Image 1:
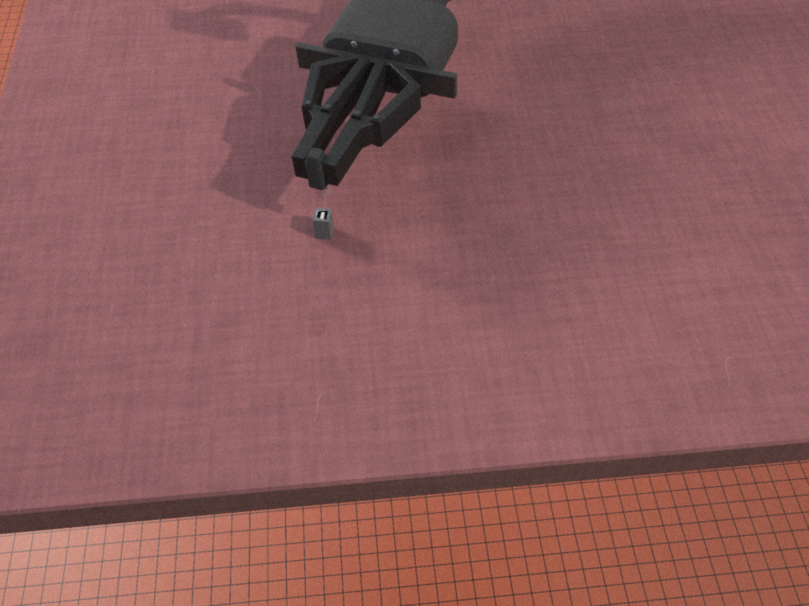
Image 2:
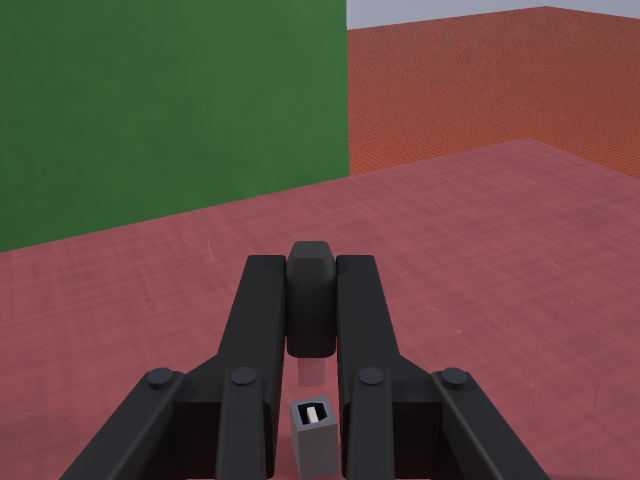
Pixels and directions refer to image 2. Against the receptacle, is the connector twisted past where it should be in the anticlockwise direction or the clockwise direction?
clockwise

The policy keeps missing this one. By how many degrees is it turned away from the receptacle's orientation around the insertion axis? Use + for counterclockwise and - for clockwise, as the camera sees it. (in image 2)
-14°

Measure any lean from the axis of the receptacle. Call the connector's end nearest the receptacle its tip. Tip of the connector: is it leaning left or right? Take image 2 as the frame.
Left.

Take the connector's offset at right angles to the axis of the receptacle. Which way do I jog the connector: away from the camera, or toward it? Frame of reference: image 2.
away
